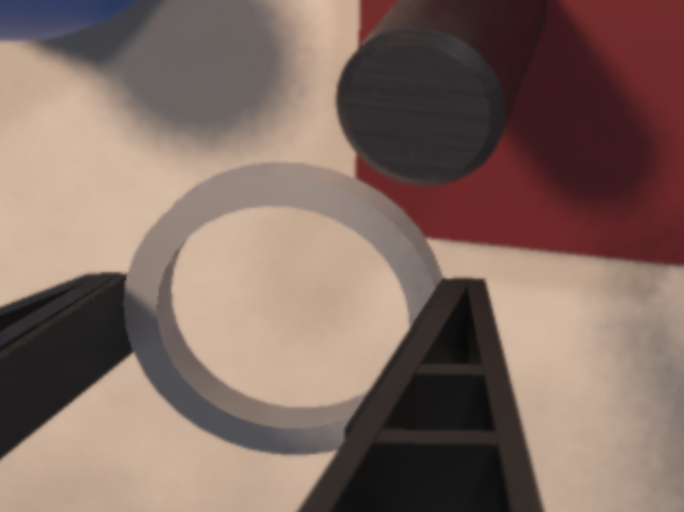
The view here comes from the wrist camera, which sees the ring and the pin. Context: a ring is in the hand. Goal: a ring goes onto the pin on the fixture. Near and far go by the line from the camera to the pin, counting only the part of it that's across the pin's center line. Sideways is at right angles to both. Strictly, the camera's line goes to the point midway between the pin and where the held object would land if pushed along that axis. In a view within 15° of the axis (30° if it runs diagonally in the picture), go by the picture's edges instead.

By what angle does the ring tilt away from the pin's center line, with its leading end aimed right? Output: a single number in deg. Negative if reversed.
-0.3

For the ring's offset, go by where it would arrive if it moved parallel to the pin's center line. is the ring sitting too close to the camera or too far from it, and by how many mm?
too far from the camera, 7.2 mm

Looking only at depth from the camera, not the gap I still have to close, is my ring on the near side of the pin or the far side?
It's on the far side.

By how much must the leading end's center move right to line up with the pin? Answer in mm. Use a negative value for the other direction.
+1.1

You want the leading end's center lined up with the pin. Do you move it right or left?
right

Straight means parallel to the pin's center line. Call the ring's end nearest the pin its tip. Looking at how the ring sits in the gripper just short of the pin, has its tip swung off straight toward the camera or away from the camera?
Its tip has swung 3.9° away from the camera.
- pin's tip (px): x=417, y=113
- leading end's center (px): x=294, y=302
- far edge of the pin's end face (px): x=384, y=168
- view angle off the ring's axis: 31.5°
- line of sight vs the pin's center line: 25.1°
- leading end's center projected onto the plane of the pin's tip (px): x=388, y=147
